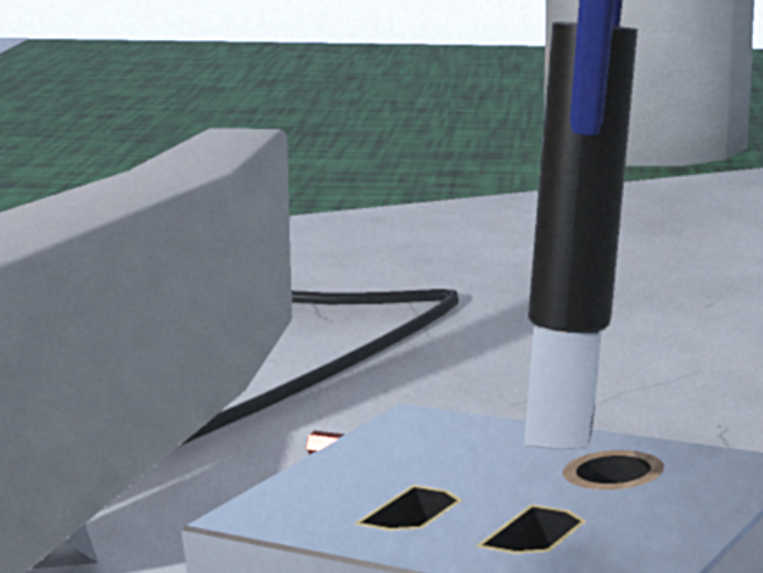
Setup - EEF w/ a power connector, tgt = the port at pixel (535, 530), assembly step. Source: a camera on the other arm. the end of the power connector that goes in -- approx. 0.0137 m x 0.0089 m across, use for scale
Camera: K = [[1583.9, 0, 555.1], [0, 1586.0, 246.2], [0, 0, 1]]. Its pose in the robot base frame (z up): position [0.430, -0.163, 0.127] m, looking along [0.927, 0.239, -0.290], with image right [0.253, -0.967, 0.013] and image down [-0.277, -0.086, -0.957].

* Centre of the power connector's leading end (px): [559, 436]
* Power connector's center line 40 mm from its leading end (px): [583, 161]
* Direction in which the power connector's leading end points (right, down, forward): [-0.08, 0.98, 0.17]
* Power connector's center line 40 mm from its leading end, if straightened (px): [539, 164]
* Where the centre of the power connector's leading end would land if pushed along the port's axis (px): [564, 506]

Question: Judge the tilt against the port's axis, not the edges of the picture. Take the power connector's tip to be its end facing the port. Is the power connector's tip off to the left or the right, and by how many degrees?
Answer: The left, 9°

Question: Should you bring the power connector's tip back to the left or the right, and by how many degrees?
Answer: The right, 9°

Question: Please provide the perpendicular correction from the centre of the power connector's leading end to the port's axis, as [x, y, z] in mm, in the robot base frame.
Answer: [-8.6, 2.0, 0.0]

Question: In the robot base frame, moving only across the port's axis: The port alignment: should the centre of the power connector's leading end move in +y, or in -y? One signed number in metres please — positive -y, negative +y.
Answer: -0.0020

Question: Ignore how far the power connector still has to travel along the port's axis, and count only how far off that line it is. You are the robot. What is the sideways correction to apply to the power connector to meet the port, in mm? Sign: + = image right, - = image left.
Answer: -4.4 mm

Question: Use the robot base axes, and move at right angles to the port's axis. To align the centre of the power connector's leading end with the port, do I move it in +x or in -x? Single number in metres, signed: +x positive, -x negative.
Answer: -0.0086

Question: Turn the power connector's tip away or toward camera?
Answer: away

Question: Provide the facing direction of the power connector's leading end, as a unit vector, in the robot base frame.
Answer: [-0.14, 0.04, -0.99]

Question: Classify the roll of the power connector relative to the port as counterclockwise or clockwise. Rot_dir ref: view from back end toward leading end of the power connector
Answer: Counterclockwise

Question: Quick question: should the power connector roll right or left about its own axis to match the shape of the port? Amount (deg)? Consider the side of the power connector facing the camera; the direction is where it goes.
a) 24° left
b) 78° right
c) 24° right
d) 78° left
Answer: a

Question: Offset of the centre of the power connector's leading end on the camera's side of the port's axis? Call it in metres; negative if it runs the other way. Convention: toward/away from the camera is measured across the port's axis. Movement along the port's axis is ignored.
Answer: -0.0077
